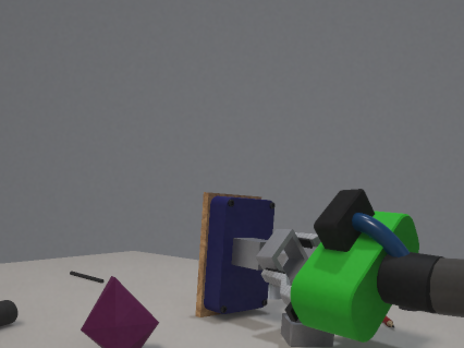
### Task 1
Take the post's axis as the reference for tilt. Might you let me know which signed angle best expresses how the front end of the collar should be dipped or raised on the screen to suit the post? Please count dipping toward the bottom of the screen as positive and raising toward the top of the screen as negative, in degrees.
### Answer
-6°
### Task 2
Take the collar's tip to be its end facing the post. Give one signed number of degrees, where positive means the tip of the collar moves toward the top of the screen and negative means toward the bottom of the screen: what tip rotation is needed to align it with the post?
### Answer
6
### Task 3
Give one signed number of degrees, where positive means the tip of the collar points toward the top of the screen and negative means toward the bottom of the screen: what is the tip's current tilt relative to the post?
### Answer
-6
